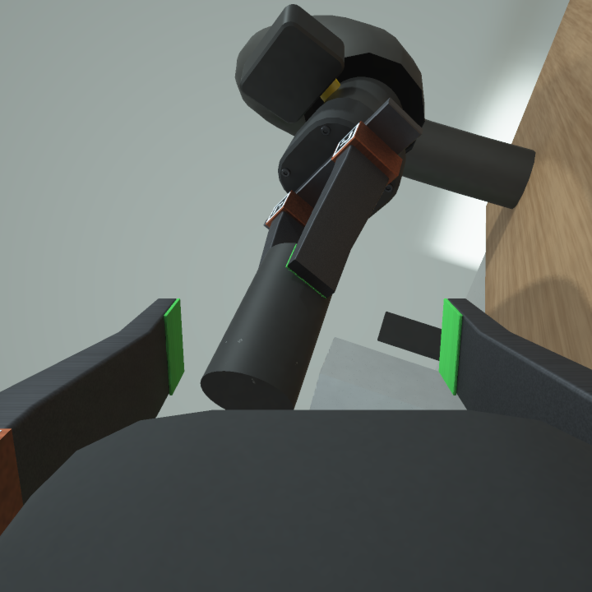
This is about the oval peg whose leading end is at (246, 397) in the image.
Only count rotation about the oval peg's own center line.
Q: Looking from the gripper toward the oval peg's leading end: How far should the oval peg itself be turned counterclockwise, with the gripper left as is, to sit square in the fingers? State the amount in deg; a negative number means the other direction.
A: 31
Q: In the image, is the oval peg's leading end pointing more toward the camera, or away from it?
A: toward
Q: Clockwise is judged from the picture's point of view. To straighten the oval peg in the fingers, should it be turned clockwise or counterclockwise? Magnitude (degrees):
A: 31° clockwise
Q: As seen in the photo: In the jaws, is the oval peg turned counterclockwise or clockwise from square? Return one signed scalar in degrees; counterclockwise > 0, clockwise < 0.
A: 31
